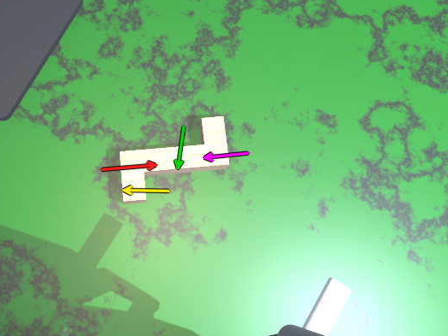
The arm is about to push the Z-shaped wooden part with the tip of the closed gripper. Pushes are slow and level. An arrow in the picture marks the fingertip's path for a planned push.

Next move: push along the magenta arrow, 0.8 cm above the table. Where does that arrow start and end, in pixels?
From (247, 153) to (204, 157)

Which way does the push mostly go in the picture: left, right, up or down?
left

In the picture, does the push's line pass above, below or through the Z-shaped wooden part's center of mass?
Through it

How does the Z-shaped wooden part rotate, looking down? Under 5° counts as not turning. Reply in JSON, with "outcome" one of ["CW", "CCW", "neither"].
{"outcome": "neither"}
